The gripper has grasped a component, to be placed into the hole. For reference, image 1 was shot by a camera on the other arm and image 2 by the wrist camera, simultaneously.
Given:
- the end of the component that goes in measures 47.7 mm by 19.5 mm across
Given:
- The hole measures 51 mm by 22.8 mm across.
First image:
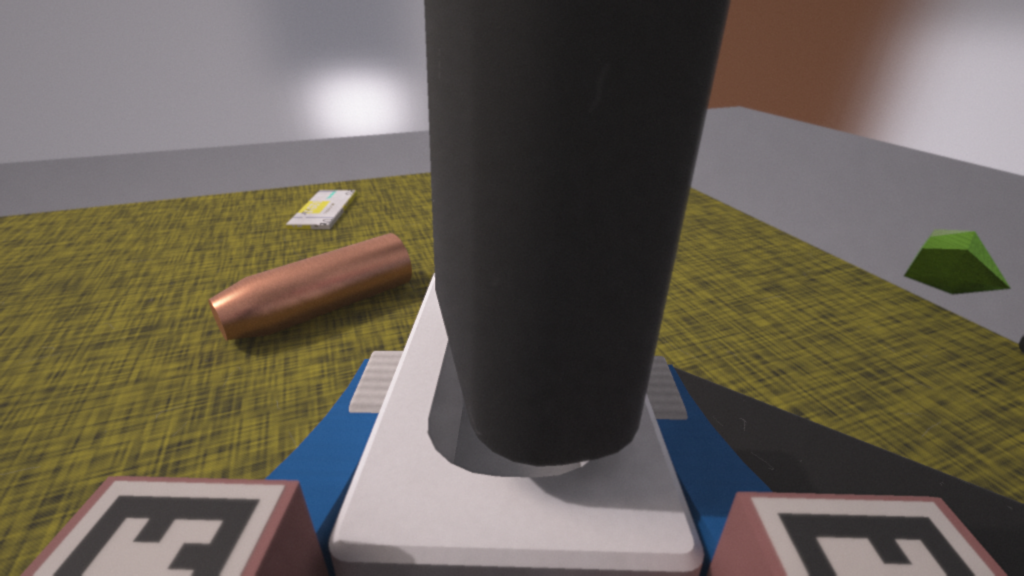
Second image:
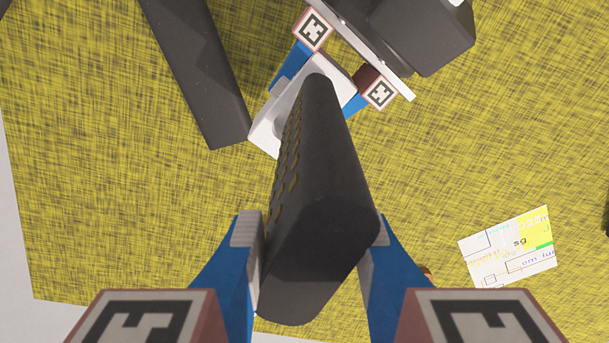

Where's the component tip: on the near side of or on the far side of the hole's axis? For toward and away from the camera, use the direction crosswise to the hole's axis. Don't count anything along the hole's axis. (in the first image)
near side
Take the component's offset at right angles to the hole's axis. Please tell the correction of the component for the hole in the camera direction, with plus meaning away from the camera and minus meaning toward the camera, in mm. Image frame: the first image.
+5.3 mm
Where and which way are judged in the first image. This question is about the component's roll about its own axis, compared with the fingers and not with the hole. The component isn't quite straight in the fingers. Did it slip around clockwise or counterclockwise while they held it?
It slipped around clockwise, 25.2 degrees.
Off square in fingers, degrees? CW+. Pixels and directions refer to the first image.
+25.2°
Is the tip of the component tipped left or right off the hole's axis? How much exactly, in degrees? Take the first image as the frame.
1.9° left
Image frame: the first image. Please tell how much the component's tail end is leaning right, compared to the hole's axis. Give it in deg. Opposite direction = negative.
1.9
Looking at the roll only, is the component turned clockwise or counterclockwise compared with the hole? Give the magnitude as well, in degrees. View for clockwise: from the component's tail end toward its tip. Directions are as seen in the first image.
15.8° counterclockwise
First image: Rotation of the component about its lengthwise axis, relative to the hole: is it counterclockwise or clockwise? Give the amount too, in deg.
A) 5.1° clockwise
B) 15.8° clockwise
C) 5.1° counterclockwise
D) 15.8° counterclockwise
D
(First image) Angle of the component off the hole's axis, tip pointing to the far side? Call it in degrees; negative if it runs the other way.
1.1
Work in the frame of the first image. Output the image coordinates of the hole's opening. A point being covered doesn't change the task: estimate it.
(517,350)
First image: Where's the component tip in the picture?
(517,338)
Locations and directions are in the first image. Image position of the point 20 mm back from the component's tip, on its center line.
(524,202)
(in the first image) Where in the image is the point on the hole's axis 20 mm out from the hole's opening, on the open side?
(519,229)
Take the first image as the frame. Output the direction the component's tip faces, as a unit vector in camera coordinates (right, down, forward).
[-0.03, 0.88, 0.47]
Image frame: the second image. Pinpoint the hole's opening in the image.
(302,113)
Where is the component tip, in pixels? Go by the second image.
(307,110)
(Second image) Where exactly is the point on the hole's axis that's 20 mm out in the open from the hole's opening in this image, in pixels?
(302,124)
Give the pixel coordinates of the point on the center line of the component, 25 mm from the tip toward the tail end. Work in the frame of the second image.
(307,123)
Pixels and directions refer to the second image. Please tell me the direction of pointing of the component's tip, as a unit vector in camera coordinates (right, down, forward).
[0.02, -0.51, 0.86]
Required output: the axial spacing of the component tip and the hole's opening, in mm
5.5
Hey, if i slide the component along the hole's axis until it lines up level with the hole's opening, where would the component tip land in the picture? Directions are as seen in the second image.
(307,107)
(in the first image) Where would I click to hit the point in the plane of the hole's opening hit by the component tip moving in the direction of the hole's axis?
(516,370)
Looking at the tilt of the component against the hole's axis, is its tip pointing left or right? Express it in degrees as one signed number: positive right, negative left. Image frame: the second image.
0.7
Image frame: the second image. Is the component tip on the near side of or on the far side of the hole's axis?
near side
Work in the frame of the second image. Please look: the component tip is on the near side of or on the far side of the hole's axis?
near side
